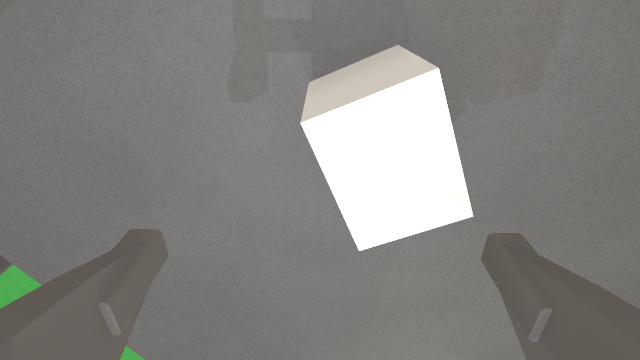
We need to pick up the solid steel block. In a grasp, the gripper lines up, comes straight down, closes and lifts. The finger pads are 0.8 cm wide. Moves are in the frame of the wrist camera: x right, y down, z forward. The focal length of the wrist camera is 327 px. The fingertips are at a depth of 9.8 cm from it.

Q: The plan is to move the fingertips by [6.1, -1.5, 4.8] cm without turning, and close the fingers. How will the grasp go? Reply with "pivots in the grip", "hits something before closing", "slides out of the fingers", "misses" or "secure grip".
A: hits something before closing
